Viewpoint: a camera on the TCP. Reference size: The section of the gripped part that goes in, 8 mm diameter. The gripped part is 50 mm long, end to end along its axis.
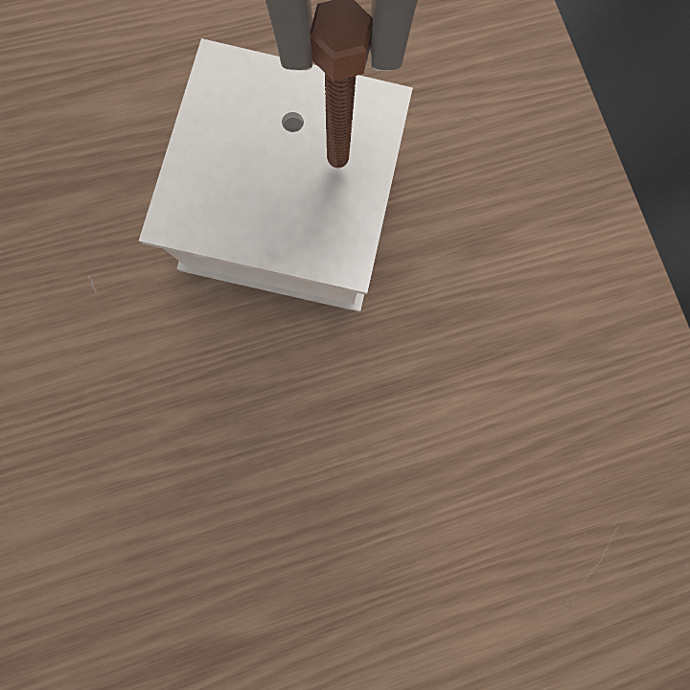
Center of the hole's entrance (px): (292, 122)
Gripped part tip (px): (337, 157)
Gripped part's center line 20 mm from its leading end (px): (339, 119)
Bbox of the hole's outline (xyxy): [281, 112, 303, 132]
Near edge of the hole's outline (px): (293, 132)
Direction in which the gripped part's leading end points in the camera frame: [-0.04, 0.02, 1.00]
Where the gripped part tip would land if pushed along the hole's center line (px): (337, 169)

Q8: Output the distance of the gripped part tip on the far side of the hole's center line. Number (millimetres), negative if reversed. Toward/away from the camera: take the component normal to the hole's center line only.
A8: -20.3

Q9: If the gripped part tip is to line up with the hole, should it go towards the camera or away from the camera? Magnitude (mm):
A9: 20.3 mm away

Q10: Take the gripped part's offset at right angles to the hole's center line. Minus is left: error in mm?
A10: 15.5 mm

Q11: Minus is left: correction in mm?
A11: -15.5 mm

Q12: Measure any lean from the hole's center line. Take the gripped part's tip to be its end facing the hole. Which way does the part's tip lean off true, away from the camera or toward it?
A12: Away

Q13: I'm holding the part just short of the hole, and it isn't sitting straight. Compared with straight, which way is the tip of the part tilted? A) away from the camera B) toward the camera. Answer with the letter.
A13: A
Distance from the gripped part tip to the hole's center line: 25.5 mm
